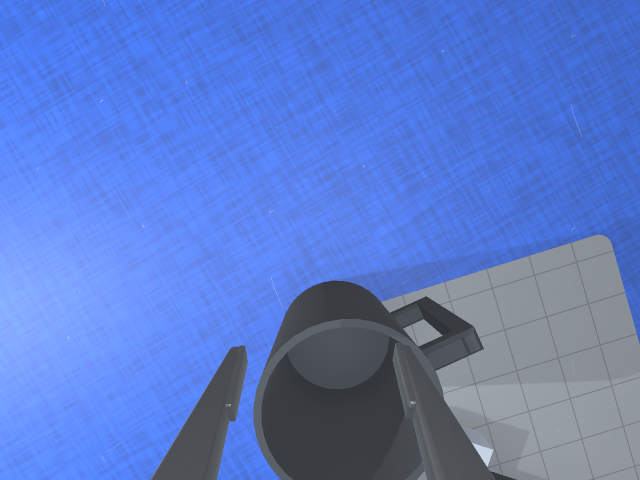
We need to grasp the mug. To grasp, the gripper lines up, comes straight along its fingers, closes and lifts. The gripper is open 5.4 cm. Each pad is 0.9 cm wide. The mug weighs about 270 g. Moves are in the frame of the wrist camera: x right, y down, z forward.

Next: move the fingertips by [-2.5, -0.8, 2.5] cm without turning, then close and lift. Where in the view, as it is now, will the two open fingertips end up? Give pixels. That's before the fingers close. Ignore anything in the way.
[203, 316] and [325, 315]

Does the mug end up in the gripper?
No.
